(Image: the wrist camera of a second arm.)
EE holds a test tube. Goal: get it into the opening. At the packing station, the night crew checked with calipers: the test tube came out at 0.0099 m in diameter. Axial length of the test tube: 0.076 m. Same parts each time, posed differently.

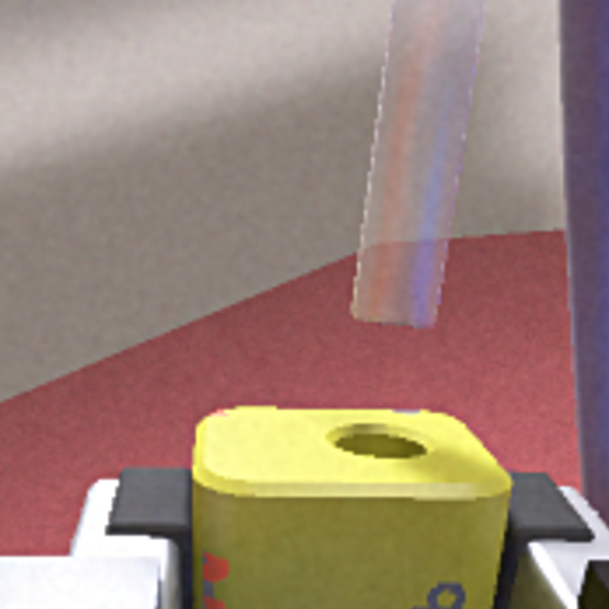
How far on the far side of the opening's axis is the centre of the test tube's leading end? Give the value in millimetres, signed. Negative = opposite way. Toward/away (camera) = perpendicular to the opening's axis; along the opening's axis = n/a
4.8
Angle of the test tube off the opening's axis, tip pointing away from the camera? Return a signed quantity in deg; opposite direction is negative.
-9
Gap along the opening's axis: 12.8 mm

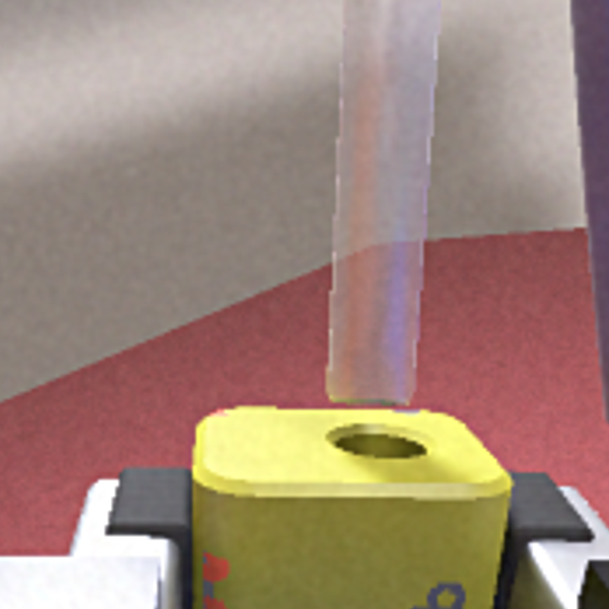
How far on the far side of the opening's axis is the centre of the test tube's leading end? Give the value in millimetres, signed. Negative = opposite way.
-1.2
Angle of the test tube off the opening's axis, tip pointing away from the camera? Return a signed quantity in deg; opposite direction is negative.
-11
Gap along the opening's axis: 4.9 mm

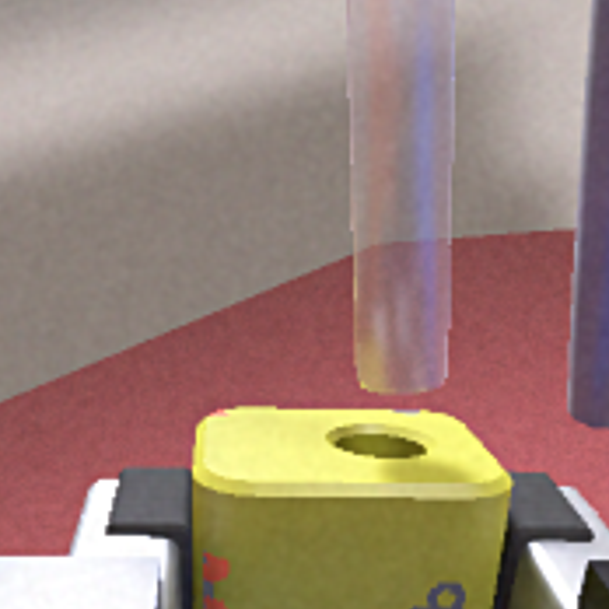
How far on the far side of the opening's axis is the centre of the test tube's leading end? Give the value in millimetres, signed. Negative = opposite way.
-3.8
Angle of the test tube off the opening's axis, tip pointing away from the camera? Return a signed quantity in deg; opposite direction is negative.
2
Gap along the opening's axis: 8.0 mm

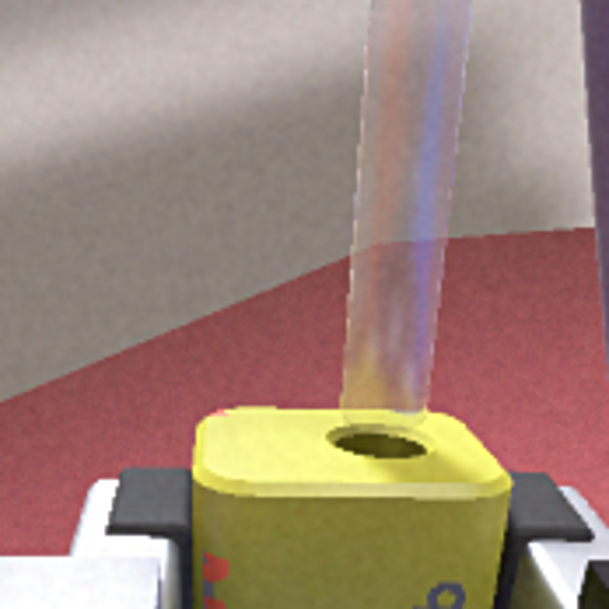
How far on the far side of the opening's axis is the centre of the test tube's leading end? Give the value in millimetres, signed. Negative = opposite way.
0.0
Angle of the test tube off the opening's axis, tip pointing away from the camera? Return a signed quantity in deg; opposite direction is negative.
0
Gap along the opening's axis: 2.3 mm
